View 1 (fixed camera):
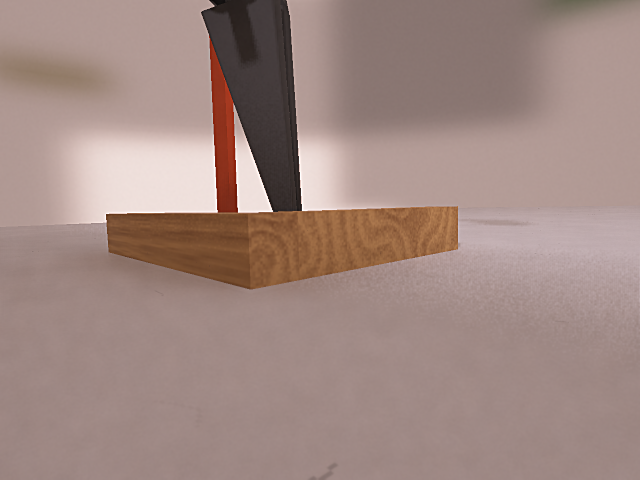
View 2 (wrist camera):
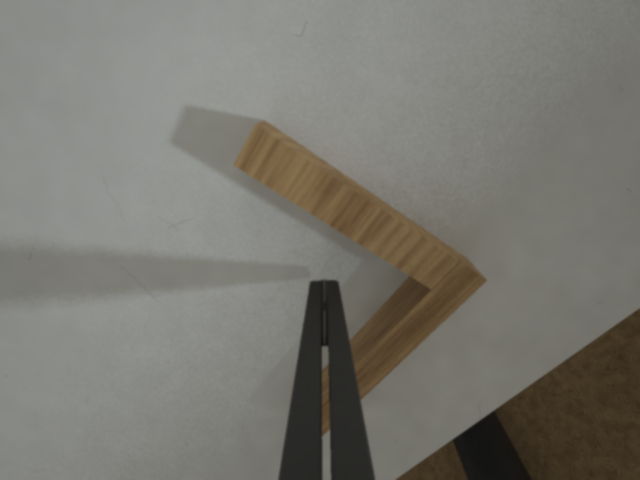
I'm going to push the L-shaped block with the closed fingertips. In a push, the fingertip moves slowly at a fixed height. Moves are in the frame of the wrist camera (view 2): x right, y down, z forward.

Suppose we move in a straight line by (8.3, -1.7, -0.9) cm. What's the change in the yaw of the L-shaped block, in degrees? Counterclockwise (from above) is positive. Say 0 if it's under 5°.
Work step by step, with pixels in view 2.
The push goes from (324, 284) to (482, 253).
In view 2, it goes mostly right.
The center of mass is at (364, 300).
The push's line passes above the center of mass.
Pushing right, above the center of mass, turns it clockwise.
Answer: -12
